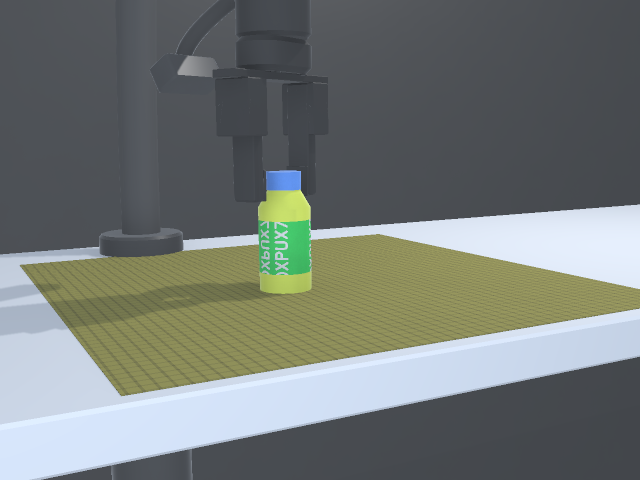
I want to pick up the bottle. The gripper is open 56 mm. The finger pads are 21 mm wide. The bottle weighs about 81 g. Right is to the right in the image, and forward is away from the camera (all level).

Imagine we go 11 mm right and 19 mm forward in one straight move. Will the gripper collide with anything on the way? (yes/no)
yes
